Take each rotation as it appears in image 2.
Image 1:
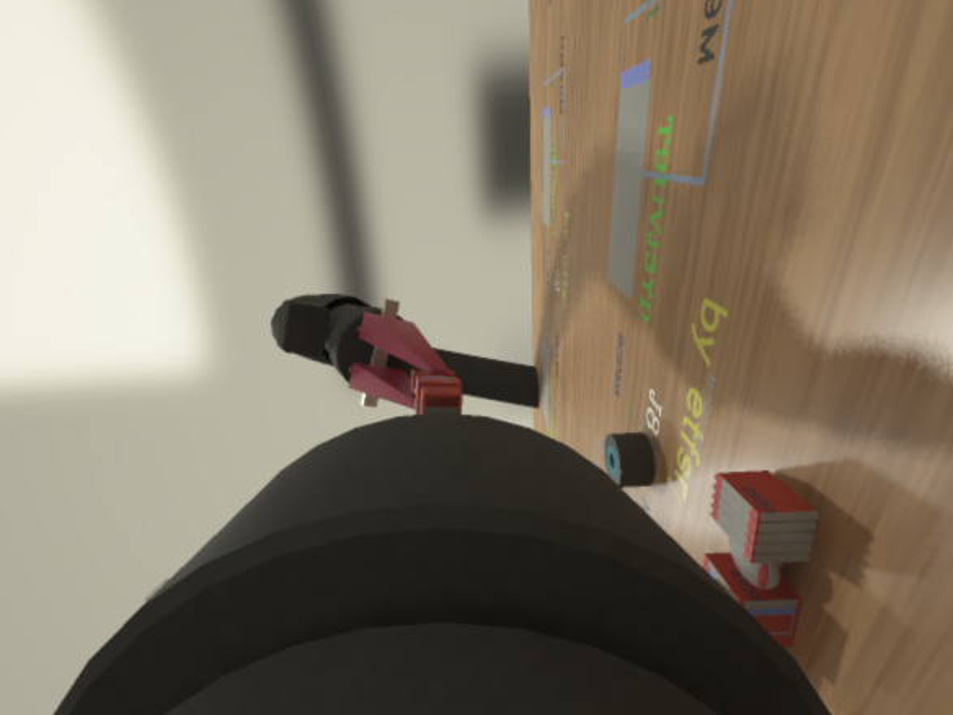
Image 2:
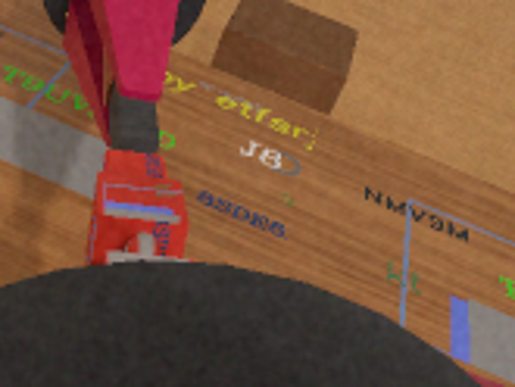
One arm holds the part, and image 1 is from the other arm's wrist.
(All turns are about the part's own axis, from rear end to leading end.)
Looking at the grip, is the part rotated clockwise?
yes

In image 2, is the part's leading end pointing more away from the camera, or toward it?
away

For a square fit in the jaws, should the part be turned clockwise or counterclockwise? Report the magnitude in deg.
counterclockwise, 11°
